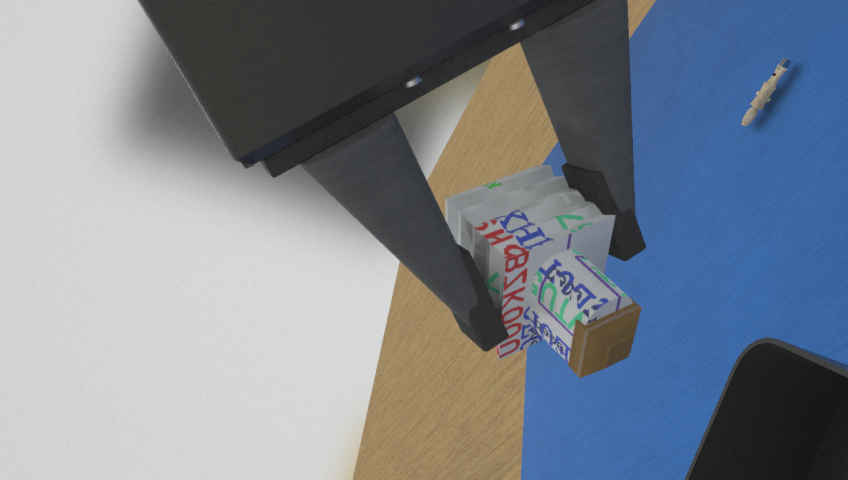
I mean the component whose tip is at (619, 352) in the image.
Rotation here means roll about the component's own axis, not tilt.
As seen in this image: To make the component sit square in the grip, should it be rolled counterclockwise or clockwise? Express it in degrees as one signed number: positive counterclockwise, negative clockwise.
15
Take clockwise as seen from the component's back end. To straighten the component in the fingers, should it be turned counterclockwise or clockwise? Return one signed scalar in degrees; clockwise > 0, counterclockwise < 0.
15
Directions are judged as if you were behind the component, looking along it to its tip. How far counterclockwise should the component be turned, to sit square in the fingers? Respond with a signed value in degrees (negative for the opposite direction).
-15
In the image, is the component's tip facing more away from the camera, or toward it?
toward
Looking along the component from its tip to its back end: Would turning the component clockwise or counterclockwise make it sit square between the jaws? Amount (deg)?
counterclockwise, 15 deg
